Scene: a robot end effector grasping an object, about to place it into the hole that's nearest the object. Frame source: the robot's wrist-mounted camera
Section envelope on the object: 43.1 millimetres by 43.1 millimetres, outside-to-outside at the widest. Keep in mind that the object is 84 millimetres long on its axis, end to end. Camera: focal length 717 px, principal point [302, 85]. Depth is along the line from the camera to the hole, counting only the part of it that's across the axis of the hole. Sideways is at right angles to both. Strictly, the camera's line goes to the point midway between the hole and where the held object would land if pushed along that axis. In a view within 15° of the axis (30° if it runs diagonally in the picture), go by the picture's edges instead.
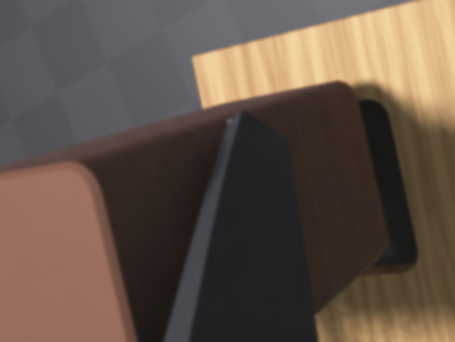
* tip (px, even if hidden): [296, 176]
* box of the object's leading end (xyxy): [212, 80, 390, 261]
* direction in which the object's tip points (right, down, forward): [0.48, -0.14, 0.86]
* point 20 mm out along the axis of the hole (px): [289, 214]
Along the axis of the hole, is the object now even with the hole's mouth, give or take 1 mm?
no
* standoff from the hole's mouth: 8.7 mm
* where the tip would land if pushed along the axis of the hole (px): [311, 169]
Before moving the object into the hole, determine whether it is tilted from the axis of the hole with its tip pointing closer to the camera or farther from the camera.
closer
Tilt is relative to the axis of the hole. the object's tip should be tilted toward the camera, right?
no
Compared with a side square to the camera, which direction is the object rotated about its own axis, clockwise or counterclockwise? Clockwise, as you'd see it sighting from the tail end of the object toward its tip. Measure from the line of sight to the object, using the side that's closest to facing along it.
clockwise
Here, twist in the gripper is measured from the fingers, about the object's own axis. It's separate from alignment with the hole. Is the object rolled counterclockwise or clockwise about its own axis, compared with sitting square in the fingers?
clockwise
